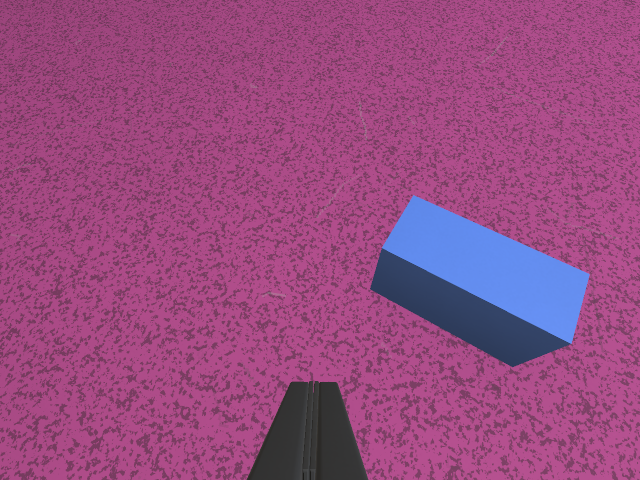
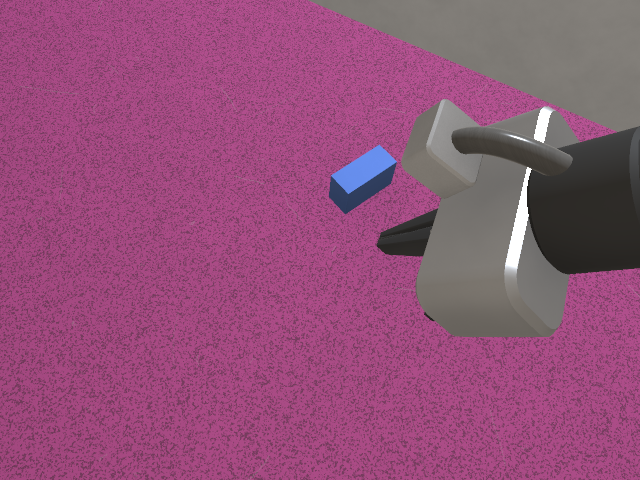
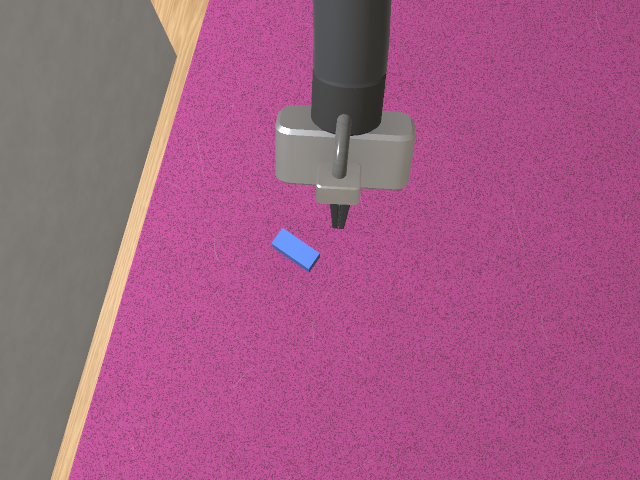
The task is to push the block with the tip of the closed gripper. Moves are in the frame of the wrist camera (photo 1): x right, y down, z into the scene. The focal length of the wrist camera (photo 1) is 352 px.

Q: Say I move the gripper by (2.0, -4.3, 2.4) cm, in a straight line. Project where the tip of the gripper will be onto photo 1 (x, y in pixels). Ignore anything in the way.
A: (373, 240)

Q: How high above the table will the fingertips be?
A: 0.8 cm

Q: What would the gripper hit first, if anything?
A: The block
